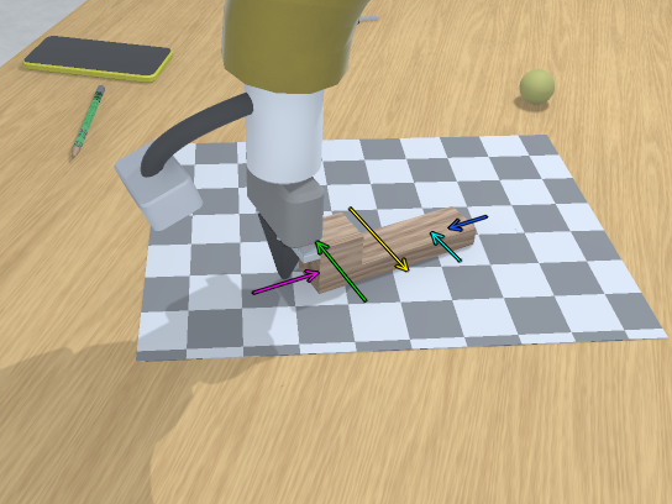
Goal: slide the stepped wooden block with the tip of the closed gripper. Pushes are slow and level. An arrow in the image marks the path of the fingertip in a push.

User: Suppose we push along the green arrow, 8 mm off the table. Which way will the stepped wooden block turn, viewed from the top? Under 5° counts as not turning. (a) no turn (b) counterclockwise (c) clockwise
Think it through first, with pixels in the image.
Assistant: The push goes from [365, 300] to [317, 242].
In the image, it goes mostly up.
The center of mass is at [372, 246]. Projected to the push's height, it's at [371, 252].
The push's line passes left of the center of mass.
Pushing up, left of the center of mass, turns it clockwise.
Answer: c
